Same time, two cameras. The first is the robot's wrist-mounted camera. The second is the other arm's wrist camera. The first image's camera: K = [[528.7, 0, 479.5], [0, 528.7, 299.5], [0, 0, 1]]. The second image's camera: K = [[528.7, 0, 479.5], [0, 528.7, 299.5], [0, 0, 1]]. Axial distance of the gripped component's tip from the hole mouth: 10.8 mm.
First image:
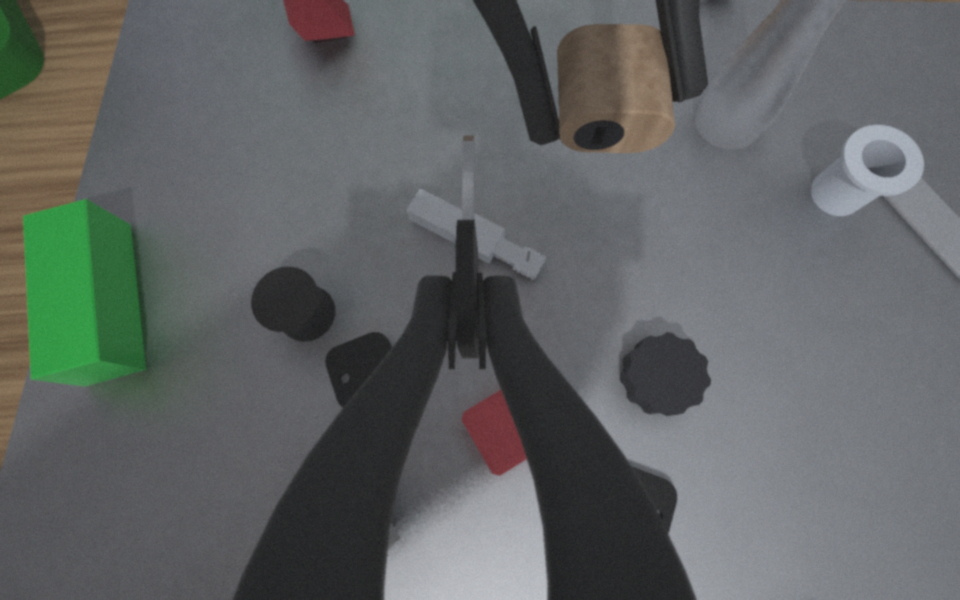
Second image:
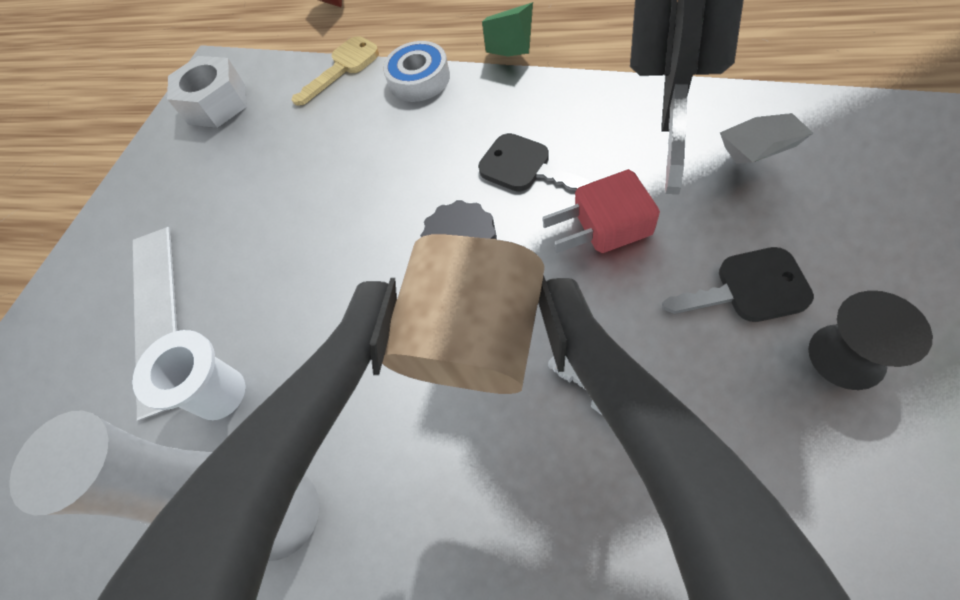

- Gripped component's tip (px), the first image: (468, 137)
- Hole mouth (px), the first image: (598, 135)
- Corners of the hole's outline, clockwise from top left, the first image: (596, 126), (607, 127), (601, 144), (590, 143)
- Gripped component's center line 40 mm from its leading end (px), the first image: (468, 306)
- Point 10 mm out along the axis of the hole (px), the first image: (600, 169)
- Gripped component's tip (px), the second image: (673, 190)
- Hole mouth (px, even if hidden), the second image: (498, 261)
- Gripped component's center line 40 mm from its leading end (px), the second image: (681, 45)
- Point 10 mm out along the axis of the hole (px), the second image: (507, 222)
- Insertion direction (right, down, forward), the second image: [-0.21, 0.90, -0.39]
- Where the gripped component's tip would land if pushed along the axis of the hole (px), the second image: (669, 240)
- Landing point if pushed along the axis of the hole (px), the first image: (469, 98)
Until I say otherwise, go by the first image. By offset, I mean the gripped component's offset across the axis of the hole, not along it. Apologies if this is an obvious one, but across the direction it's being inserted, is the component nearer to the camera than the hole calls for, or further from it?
nearer
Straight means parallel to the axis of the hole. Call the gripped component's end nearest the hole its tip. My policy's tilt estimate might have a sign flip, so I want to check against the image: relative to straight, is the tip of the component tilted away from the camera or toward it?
The tip is tilted toward the camera.
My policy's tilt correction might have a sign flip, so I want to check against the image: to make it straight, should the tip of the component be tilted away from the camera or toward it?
The tip should be tilted away from the camera.
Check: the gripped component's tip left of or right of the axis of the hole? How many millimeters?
Left, 32 mm
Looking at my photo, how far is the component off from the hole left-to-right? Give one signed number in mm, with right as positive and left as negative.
-32 mm
